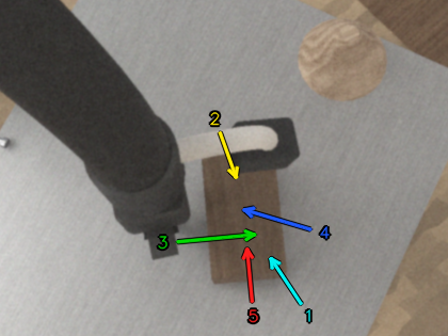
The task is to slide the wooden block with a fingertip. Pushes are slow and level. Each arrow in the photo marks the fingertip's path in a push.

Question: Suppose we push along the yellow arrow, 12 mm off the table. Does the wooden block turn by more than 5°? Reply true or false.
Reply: false
